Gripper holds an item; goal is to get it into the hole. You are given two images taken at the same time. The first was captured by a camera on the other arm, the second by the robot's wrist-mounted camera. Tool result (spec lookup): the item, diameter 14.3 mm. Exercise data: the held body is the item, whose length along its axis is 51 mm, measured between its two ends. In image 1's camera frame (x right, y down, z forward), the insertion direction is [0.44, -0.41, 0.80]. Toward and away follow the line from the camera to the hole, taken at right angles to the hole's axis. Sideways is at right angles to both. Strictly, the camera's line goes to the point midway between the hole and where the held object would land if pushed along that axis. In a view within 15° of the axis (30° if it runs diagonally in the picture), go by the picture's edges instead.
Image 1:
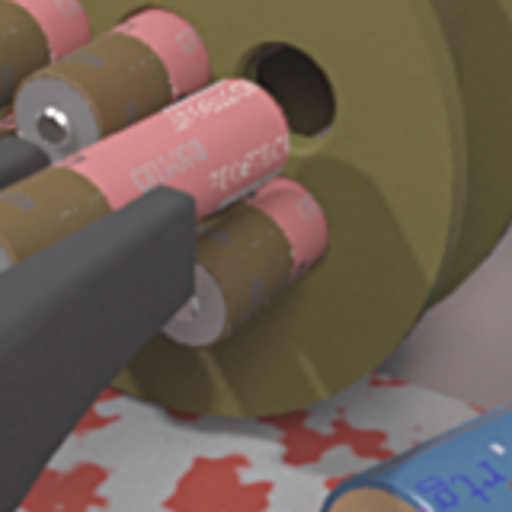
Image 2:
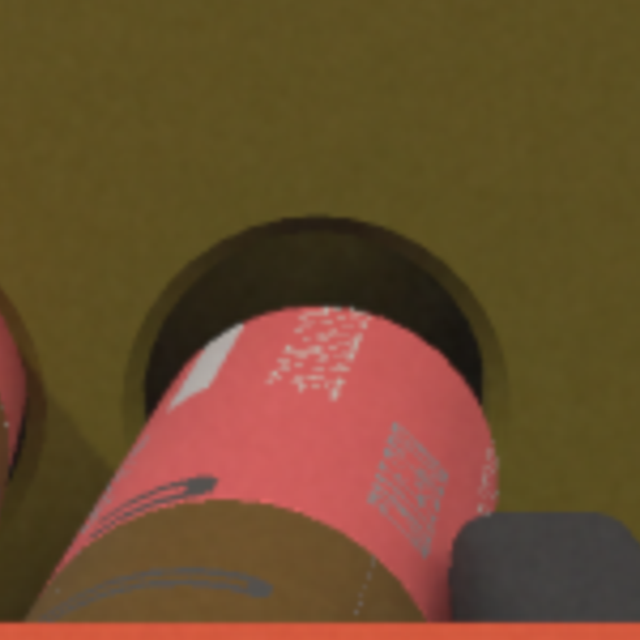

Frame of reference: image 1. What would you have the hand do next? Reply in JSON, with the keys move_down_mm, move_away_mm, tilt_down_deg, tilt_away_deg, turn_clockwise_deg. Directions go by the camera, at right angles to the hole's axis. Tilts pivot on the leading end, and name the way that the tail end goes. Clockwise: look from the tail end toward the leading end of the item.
{"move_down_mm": -0.6, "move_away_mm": -0.6, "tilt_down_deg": 5, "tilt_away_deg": -5, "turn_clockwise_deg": 0}

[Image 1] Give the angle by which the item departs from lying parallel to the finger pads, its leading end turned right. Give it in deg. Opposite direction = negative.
7
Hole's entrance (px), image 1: (284, 99)
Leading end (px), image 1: (247, 130)
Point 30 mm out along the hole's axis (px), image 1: (162, 183)
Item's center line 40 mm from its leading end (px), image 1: (37, 241)
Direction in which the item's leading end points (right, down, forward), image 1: [0.54, -0.37, 0.75]
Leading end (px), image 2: (321, 480)
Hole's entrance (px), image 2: (316, 408)
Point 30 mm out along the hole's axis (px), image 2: (338, 587)
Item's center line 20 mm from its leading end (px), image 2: (271, 607)
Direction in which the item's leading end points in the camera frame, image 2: [0.12, -0.28, 0.95]
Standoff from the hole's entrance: 0.96 cm
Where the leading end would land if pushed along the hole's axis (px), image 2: (314, 429)
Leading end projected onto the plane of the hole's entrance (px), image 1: (284, 104)

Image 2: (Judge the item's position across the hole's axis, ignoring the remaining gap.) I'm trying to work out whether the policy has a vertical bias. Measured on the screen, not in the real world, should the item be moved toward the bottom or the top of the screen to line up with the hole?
Top

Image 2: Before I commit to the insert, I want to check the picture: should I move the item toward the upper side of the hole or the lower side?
Move it toward the upper side in the picture.
